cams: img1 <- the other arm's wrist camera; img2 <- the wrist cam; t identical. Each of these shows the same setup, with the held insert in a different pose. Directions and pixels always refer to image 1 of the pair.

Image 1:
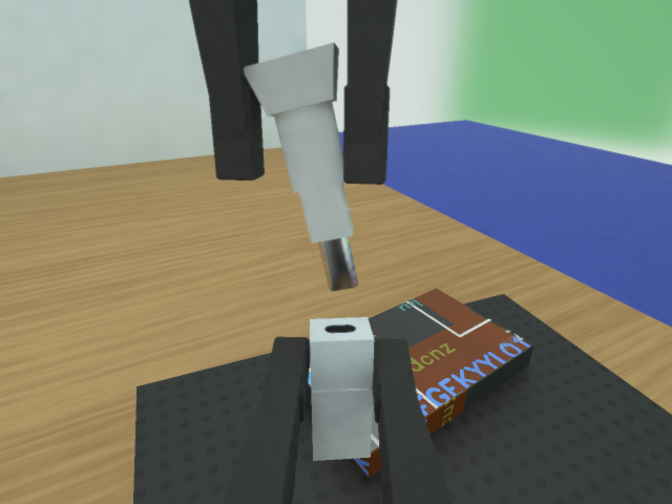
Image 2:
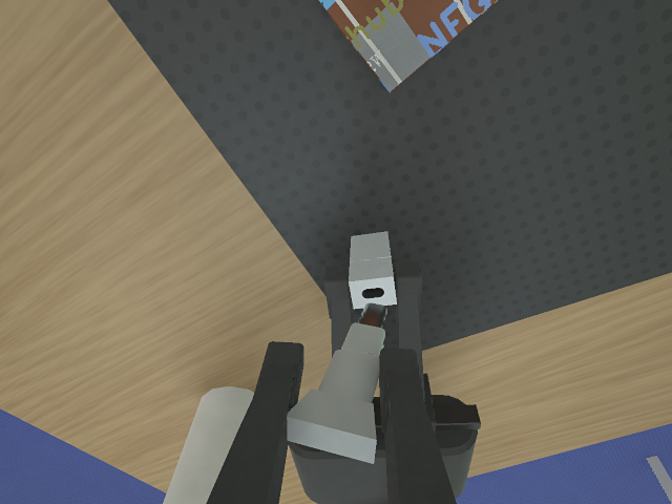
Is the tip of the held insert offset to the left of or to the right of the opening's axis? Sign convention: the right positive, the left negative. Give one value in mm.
0.9

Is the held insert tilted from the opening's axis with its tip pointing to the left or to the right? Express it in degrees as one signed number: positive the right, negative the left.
13

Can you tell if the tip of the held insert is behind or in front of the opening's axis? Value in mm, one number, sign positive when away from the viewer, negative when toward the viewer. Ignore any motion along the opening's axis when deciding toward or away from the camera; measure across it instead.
1.3

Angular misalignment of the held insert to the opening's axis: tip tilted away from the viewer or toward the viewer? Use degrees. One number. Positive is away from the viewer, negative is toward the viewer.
-4

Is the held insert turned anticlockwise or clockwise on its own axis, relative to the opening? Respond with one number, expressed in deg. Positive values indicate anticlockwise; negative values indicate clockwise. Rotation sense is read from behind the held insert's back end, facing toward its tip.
-12
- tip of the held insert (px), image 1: [344, 287]

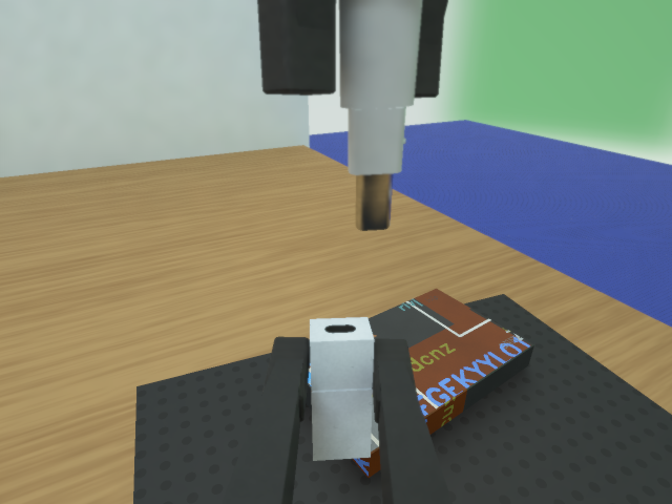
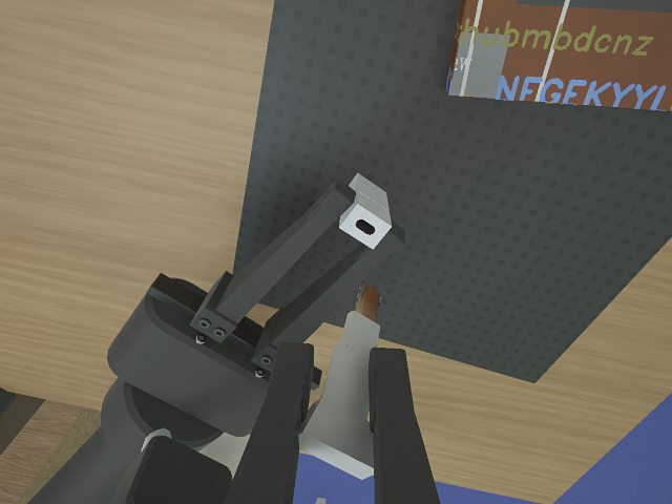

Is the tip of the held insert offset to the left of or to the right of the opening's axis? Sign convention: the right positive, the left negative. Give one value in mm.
7.2

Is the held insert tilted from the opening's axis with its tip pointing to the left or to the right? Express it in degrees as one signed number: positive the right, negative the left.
0

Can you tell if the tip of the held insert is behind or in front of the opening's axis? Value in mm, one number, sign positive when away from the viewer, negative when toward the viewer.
-6.0

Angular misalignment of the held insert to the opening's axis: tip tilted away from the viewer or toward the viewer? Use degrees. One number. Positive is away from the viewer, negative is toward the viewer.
15

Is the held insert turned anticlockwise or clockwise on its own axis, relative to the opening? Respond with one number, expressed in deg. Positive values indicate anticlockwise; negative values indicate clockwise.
1
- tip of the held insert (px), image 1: [372, 226]

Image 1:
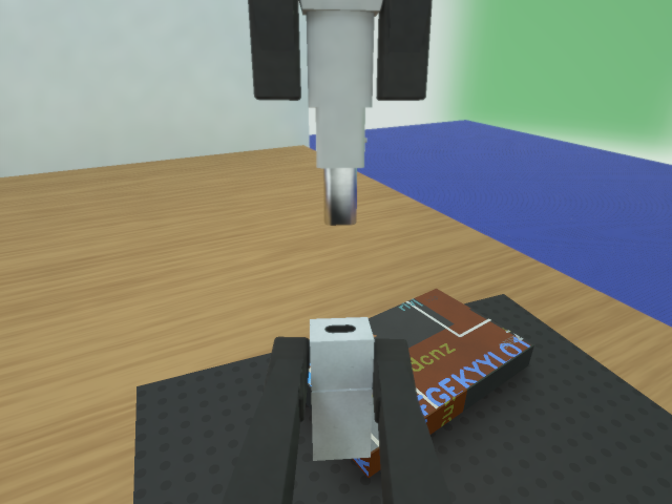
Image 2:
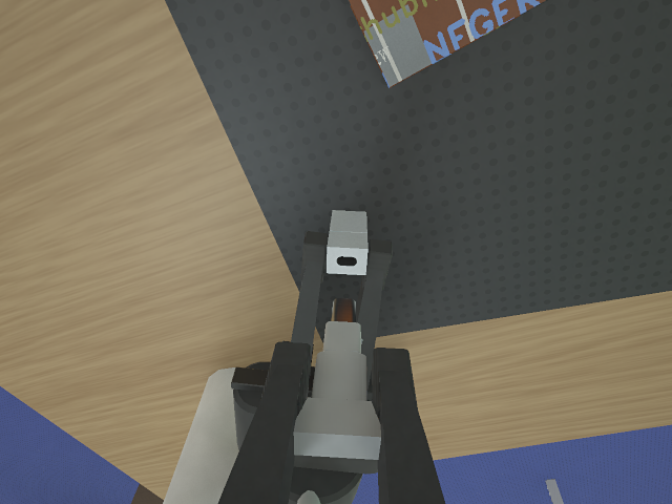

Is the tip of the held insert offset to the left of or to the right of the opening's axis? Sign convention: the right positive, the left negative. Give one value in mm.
0.0

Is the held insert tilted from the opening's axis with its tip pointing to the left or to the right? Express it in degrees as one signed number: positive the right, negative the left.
0

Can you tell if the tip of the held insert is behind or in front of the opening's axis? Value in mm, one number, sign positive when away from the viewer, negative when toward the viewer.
0.0

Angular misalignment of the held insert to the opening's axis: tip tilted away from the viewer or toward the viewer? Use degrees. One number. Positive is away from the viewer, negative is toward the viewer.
0

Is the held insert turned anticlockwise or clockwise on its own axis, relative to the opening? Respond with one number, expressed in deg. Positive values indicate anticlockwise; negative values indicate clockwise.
0
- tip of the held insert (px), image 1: [340, 223]

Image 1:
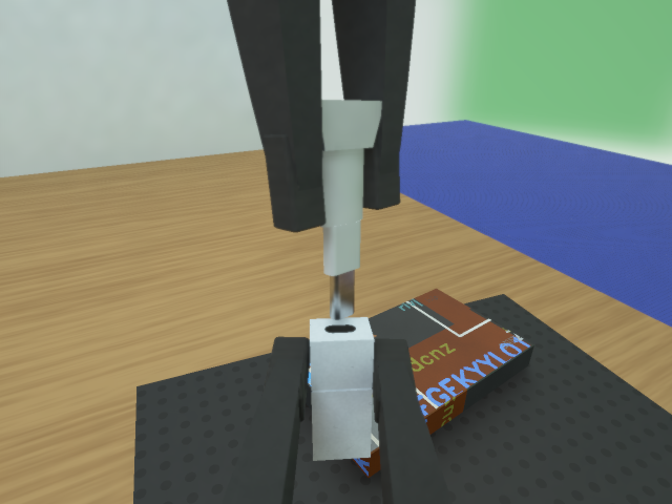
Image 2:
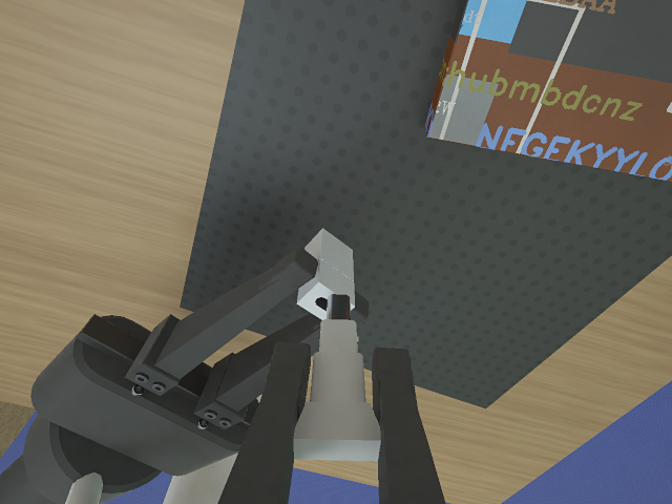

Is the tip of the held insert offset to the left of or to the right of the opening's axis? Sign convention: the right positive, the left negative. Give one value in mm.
0.5

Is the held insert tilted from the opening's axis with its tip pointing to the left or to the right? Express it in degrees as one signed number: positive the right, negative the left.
0

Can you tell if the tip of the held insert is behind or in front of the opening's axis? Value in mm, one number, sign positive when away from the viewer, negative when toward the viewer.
5.5

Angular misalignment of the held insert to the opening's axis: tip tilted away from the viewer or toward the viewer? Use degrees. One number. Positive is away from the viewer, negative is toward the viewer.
0

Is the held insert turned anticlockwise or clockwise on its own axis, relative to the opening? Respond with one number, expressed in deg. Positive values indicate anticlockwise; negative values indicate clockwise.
38
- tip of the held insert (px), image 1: [342, 314]
